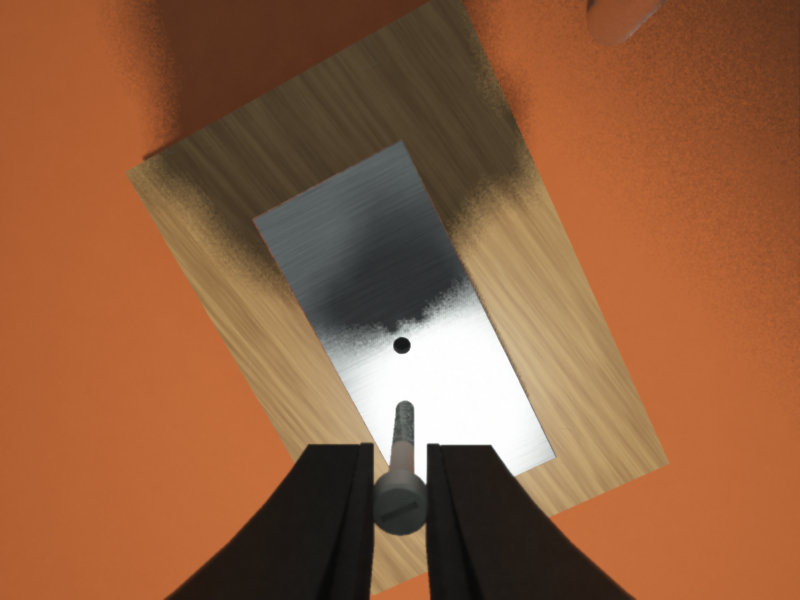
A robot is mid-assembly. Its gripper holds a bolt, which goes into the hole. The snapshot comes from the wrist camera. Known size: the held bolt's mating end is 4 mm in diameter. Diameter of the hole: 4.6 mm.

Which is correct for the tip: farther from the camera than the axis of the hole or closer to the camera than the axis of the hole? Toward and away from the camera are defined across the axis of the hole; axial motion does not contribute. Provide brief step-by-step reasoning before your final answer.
Tip at (405, 408), hole at (402, 345)
Gap along the axis ≈ 24.7 mm
Pushed straight in, it lands at (405, 369)
Its miss has a component of 23.8 px farther from the camera
Scale that way ≈ 3.82 px/mm
Offset = 23.8 / 3.82 = 6.2 mm
=> farther
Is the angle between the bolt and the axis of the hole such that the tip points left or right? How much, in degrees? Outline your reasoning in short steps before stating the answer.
Tip at (405, 408)
20 mm back along its center line: (401, 467)
If it were straight, that would be at (405, 462)
The difference has a component of 3.4 px left
At about 6.65 px/mm, that's 3.4 / 6.65 = 0.5 mm
Its back end leans asin(0.5 / 20) = 1° that way, so its tip points right
=> 1° right
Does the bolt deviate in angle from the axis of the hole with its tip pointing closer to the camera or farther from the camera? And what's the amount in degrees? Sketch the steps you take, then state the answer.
Tip at (405, 408)
20 mm back along its center line: (401, 467)
If it were straight, that would be at (405, 462)
The difference has a component of 5.0 px farther from the camera
At about 6.19 px/mm, that's 5.0 / 6.19 = 0.8 mm
Its back end leans asin(0.8 / 20) = 2° that way, so its tip points closer to the camera
=> 2° closer
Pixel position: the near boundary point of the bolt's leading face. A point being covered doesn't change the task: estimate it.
(405, 399)
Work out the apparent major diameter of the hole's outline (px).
18
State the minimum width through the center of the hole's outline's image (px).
18
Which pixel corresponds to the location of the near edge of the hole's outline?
(402, 336)
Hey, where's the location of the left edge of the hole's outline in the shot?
(392, 345)
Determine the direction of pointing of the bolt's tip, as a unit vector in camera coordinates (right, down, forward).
[0.04, -0.19, 0.98]
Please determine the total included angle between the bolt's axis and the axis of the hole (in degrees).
3
